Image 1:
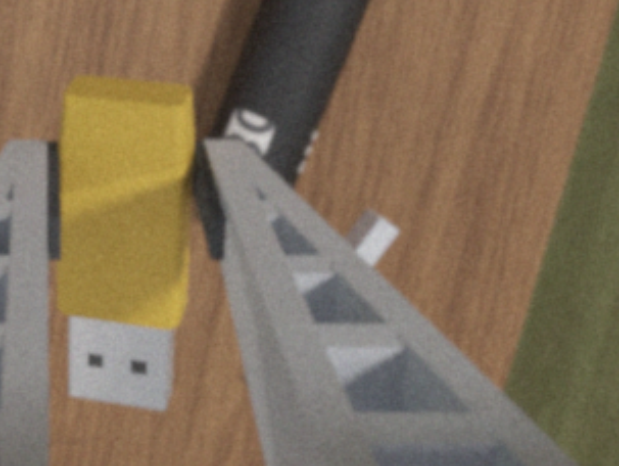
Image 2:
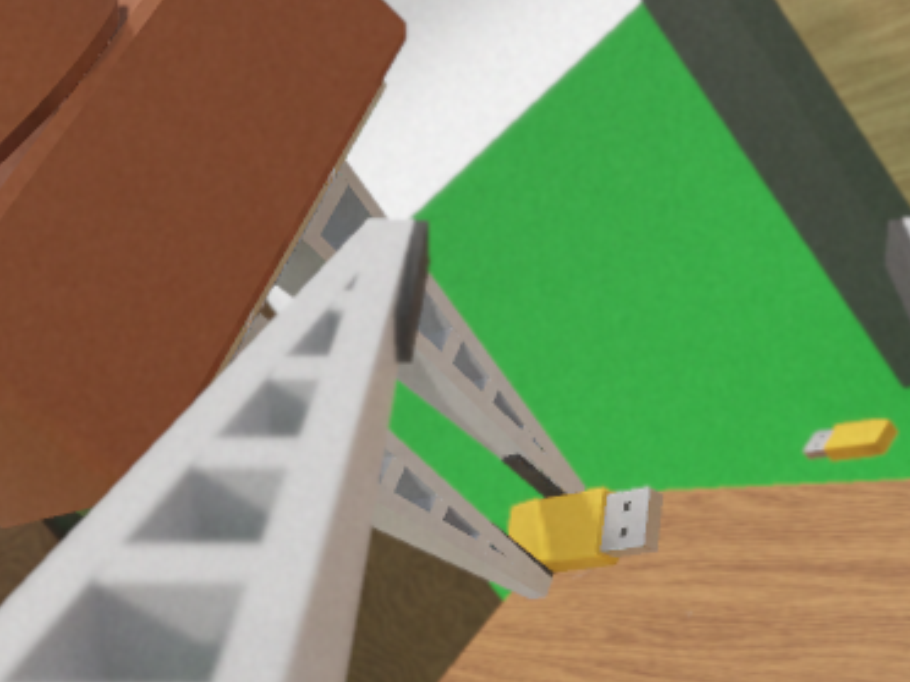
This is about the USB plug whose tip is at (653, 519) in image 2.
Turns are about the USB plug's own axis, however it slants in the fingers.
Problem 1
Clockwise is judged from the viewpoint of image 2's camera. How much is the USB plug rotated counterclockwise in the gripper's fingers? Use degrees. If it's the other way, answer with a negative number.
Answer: +15
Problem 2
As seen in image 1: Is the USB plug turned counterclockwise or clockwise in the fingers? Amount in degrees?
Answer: 15 degrees clockwise
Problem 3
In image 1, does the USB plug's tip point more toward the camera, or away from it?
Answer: away
